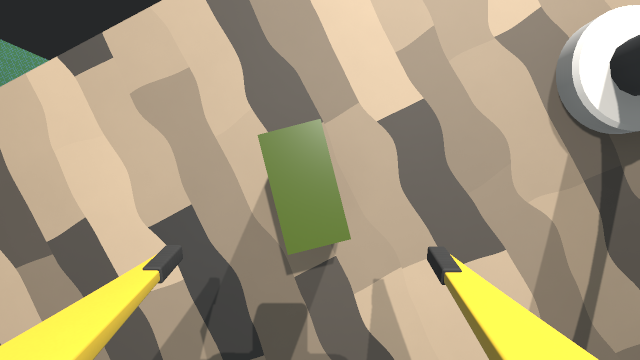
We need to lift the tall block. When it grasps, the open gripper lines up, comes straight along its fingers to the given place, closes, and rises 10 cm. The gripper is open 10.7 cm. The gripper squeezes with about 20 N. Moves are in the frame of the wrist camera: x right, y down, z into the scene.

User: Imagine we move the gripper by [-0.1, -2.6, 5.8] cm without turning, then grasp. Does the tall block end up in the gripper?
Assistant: Yes

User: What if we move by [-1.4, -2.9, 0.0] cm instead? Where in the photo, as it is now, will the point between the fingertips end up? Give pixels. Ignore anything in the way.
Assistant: [271, 187]

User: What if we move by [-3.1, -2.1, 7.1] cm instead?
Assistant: [261, 197]

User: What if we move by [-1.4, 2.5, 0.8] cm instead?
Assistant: [273, 303]

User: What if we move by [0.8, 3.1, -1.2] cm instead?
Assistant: [322, 336]
